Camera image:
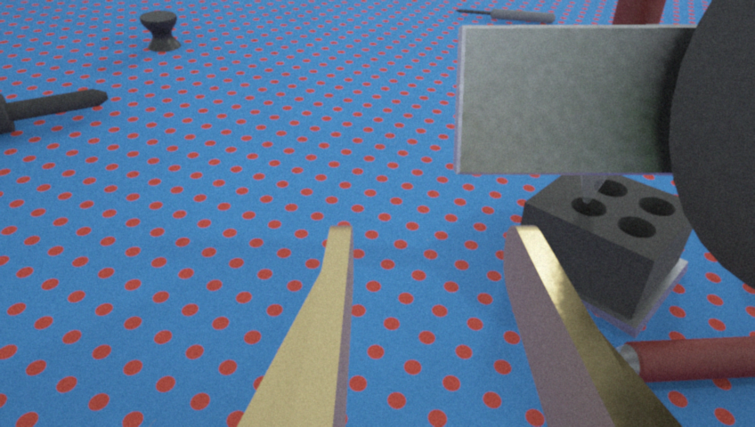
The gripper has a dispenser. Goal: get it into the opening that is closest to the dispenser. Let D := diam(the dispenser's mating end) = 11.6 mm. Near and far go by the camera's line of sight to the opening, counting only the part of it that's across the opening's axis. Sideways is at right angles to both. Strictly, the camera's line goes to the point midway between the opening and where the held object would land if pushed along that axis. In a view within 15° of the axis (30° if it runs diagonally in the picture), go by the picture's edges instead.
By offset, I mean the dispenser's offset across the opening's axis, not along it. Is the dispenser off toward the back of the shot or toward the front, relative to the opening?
Toward the back

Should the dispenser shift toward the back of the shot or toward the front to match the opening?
Toward the front

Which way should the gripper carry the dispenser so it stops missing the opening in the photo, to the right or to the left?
It should carry it to the right.

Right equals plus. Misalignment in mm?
-1.5 mm

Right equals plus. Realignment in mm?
1.5 mm
